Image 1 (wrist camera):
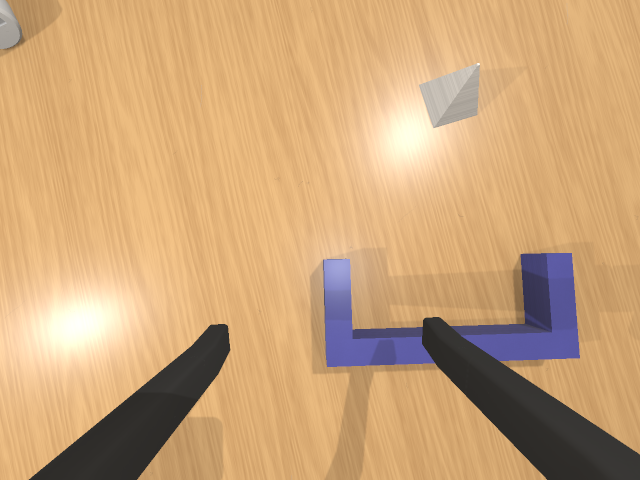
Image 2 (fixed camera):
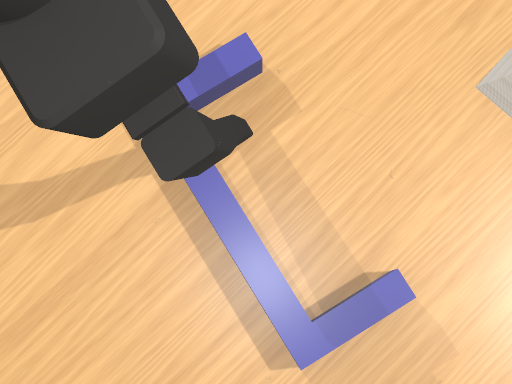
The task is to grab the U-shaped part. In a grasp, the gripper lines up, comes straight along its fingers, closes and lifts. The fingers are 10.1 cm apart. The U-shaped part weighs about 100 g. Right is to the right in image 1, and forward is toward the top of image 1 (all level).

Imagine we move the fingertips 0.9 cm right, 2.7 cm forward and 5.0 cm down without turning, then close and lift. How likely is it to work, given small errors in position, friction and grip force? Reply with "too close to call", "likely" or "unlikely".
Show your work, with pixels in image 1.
Open fingertips: (263, 278) and (407, 273)
Their height above the table: 1.3 cm
Way in: clear.
The fingers overlap it by 1.4 cm from their tips.
Width at the pads: 1.6 cm
Once gripped, the pads press on it head-on.
Weight: about 100 g
Center of mass: (444, 324)
The pads can hold that.
Answer: likely
